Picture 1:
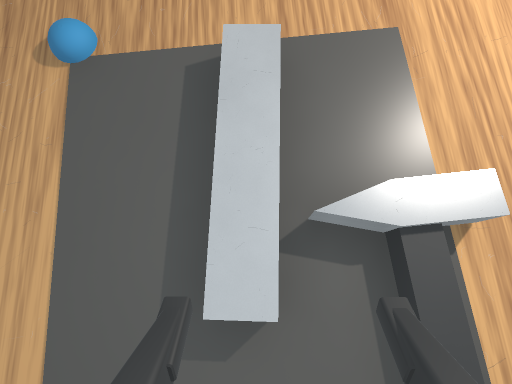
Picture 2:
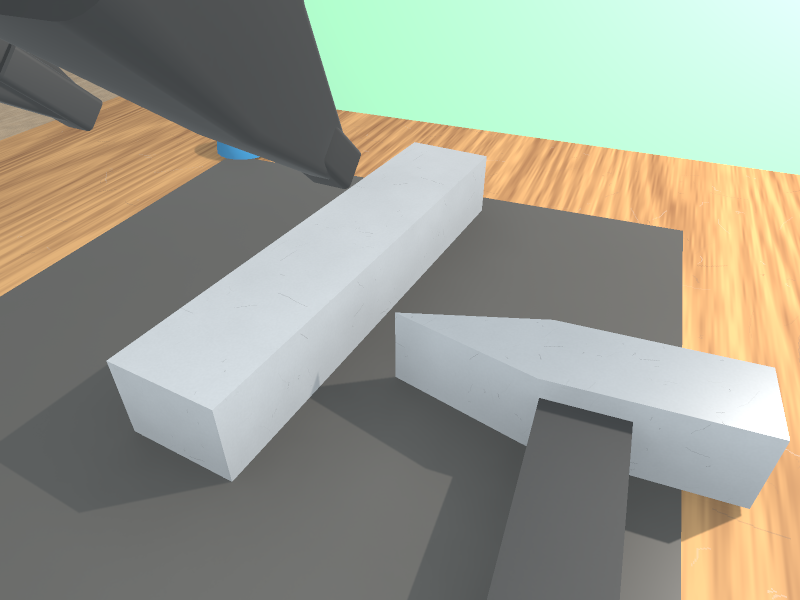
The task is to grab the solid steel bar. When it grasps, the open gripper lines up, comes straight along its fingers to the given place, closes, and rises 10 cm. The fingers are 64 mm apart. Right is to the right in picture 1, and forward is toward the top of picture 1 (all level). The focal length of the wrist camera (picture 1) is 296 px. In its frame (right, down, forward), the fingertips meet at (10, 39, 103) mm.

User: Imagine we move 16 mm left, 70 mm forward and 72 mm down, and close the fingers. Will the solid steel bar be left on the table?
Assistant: Yes.

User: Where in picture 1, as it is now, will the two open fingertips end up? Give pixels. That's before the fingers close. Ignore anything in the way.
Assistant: (199, 176) and (298, 175)
